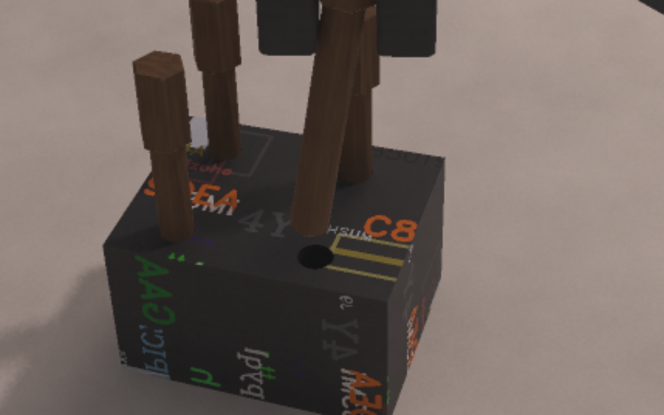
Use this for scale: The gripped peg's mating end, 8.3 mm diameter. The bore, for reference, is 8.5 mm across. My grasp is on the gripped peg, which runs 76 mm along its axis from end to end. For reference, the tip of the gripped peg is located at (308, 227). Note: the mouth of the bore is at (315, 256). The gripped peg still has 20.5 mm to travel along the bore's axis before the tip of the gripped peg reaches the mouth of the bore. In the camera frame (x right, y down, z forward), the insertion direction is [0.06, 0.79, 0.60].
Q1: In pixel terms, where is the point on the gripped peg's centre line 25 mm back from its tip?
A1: (324, 131)
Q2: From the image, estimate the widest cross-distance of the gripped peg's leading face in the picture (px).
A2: 30 px
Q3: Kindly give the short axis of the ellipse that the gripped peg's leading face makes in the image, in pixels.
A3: 19 px
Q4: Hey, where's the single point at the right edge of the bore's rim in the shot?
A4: (334, 256)
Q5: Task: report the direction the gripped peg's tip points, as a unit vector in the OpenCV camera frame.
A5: [-0.09, 0.80, 0.59]
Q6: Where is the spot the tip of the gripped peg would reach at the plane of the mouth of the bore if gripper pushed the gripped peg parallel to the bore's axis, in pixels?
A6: (311, 298)
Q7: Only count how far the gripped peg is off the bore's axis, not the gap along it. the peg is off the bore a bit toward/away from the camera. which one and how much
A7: toward, 13.8 mm
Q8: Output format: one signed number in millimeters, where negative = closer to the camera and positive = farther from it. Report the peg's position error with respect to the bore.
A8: -13.8
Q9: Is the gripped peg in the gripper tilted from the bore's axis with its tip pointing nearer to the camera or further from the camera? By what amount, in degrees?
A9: nearer, 0.8°
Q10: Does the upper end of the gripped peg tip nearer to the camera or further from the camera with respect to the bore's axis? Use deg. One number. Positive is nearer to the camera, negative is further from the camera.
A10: -0.8
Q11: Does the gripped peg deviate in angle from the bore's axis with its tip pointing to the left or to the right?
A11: left
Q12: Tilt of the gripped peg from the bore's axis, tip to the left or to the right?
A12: left
